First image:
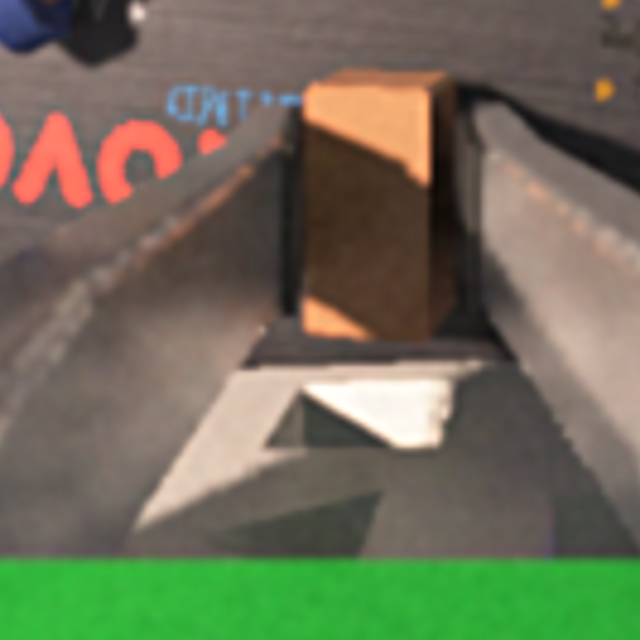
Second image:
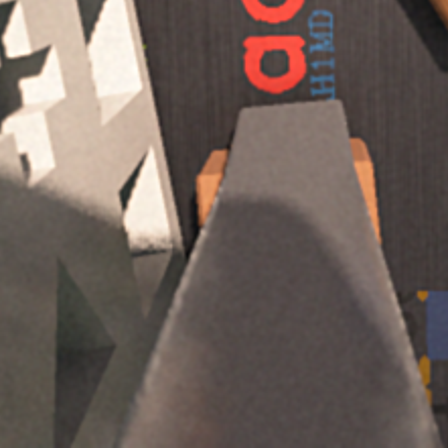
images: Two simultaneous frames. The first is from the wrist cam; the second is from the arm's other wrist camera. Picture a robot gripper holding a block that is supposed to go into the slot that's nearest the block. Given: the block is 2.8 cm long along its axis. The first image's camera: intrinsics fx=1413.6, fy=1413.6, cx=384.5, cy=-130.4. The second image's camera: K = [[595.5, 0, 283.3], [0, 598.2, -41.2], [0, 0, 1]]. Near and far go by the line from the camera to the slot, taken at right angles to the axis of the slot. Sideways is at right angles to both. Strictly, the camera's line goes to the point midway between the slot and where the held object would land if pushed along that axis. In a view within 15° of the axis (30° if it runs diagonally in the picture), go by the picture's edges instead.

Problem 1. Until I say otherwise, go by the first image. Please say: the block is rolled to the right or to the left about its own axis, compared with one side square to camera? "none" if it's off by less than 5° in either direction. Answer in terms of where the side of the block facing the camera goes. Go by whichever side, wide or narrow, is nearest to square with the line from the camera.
Left

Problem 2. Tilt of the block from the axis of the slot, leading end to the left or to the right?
Left

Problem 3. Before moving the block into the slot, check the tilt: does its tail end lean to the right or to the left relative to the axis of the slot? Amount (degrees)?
5° right

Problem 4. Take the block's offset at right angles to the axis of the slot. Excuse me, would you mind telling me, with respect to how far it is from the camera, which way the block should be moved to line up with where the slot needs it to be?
Nearer the camera

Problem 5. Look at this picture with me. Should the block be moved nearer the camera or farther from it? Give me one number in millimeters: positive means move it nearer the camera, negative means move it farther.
+6.5 mm

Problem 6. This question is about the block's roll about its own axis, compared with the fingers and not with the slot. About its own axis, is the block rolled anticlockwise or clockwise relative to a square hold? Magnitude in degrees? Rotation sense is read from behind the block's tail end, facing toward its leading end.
14° clockwise

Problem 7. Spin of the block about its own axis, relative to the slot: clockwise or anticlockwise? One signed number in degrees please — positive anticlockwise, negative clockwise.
-5

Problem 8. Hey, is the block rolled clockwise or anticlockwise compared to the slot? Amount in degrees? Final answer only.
5° clockwise

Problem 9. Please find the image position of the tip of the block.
(382, 321)

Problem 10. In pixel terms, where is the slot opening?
(364, 413)

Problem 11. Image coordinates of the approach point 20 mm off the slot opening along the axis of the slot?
(348, 234)

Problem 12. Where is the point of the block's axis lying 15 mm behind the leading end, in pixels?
(382, 192)

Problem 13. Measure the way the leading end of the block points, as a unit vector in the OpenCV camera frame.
[0.00, 1.00, 0.00]

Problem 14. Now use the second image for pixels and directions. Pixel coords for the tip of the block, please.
(206, 205)

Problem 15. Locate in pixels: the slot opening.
(148, 224)

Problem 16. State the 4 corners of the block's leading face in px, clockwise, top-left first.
(209, 157), (215, 229), (203, 261), (196, 179)

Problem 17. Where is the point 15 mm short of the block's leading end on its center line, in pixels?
(294, 198)

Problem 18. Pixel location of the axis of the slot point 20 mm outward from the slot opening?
(271, 202)

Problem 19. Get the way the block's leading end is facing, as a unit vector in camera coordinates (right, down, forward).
[-0.99, 0.10, 0.03]

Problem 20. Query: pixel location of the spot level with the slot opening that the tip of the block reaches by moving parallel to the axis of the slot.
(160, 214)

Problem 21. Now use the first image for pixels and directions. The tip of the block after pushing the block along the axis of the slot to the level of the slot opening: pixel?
(388, 390)

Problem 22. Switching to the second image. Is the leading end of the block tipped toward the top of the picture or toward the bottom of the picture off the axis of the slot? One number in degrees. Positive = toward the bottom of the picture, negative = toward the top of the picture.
-5
